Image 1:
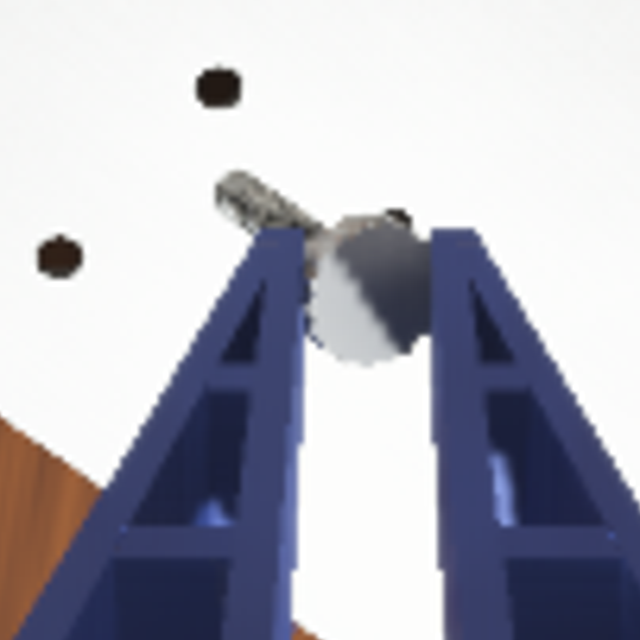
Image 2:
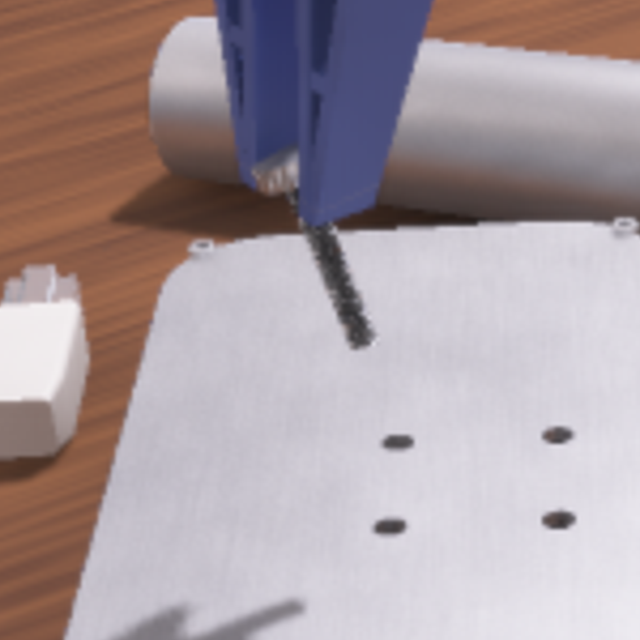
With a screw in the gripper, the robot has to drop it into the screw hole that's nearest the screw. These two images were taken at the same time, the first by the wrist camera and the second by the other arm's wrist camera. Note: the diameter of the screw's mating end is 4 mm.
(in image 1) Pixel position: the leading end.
(233, 193)
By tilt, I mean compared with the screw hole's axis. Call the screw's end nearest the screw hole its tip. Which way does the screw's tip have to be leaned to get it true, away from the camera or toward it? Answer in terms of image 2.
Away
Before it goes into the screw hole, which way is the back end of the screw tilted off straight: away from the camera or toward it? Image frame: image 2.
The back end is tilted 9° away from the camera.
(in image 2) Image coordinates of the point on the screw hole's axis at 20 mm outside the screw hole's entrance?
(377, 393)
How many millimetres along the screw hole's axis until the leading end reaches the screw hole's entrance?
27.9 mm
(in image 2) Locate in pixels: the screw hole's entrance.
(389, 526)
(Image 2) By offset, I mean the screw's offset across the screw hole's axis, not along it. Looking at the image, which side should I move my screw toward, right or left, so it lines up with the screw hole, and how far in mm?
Right, 1.1 mm
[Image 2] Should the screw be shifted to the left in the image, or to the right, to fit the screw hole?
It should be shifted to the right.
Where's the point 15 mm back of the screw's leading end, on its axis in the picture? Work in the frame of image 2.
(320, 235)
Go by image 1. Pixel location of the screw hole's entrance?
(219, 88)
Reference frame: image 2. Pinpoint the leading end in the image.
(364, 344)
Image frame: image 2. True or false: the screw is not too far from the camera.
True
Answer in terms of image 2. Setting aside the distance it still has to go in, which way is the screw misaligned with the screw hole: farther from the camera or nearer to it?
Nearer
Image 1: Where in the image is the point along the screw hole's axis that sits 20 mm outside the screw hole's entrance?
(236, 175)
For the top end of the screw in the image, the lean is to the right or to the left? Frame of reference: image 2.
left
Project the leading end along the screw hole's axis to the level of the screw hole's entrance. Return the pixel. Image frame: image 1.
(211, 68)
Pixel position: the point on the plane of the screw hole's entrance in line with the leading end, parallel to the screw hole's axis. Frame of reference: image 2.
(382, 534)
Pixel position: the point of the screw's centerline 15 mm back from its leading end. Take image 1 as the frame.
(311, 249)
